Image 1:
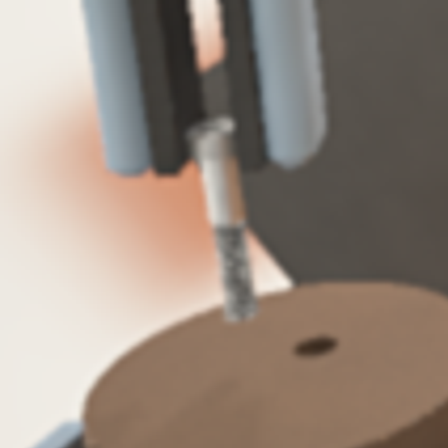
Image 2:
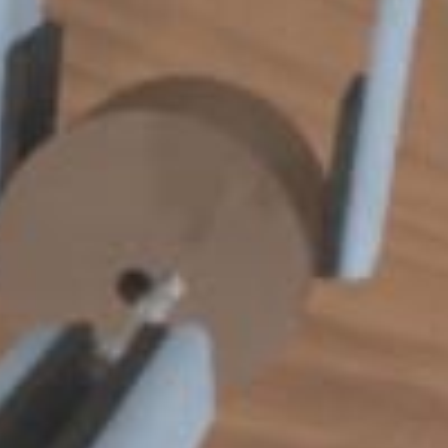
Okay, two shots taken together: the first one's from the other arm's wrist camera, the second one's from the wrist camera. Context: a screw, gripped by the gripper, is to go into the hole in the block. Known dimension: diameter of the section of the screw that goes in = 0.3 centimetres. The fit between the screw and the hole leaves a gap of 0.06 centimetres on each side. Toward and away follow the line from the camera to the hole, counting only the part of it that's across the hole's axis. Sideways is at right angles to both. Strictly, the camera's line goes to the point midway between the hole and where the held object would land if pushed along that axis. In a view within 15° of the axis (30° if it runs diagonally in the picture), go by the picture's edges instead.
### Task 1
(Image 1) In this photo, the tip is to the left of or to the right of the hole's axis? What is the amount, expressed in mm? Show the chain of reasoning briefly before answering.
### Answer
Tip at (242, 314), hole at (315, 346)
Gap along the axis ≈ 5.5 mm
Pushed straight in, it lands at (249, 366)
Its miss has a component of 68.2 px left
Scale that way ≈ 11.05 px/mm
Offset = 68.2 / 11.05 = 6.2 mm
So: left, 6.2 mm

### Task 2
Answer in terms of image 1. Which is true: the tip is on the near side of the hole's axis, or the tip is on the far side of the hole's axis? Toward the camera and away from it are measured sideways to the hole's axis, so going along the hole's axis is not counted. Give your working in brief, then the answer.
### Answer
Image 1: tip at (242, 314), hole at (315, 346)
Image 2: tip at (168, 285), hole at (134, 287)
Let g be the gap along the axis, d the offset away from image 1's camera, and s the offset to the right in image 1
s ≈ -6.2 mm
In image 1 it looks 4.2 mm out along the axis: 0.89 g + 0.45 d + 0.01 s = 4.2
In image 2 it looks 2.7 mm across the axis (right is positive): 0.79 d - 0.61 s = 2.7
Solving: g = 5.5 mm, d = -1.4 mm
So: near side
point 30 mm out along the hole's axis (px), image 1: (283, 57)
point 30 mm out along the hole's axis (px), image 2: (16, 433)
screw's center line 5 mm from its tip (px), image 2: (154, 305)
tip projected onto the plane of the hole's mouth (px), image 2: (183, 264)

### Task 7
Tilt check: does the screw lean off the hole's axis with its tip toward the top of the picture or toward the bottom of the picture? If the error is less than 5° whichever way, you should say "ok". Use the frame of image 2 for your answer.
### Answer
ok

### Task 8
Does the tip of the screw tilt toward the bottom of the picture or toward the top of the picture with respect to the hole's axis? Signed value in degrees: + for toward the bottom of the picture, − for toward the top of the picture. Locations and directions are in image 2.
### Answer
0
